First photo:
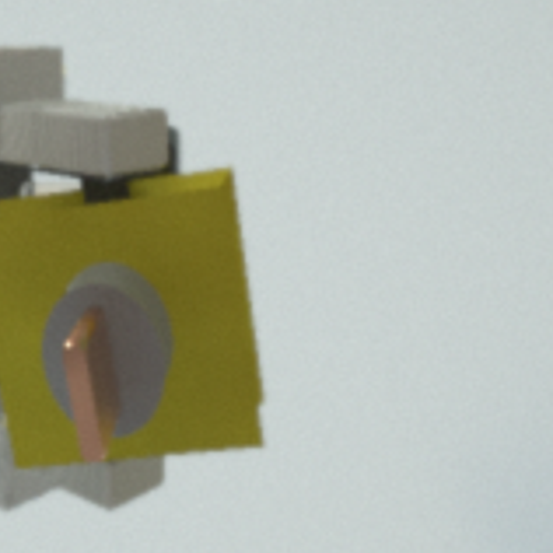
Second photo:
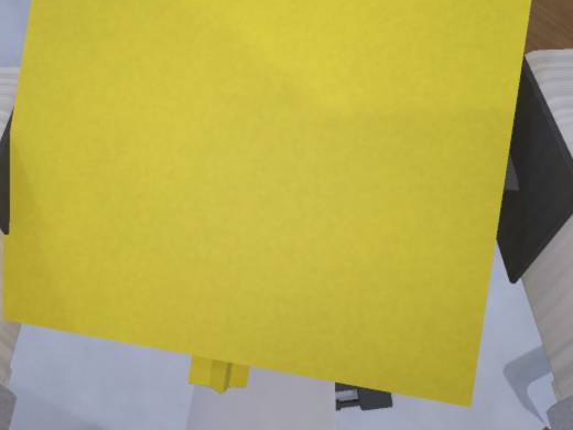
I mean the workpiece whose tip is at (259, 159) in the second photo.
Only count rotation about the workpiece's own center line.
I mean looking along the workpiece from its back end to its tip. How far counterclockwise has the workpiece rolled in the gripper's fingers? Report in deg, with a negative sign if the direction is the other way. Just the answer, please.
-9
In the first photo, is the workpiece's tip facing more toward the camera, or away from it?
Toward
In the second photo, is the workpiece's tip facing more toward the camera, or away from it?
Away
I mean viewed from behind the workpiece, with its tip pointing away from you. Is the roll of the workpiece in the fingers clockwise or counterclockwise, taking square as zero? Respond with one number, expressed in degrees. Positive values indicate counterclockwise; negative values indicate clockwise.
-9
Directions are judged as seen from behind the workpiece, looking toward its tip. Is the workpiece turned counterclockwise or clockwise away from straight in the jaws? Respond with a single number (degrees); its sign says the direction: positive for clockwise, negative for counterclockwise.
9
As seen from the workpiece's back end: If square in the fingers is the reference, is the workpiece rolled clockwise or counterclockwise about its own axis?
Clockwise
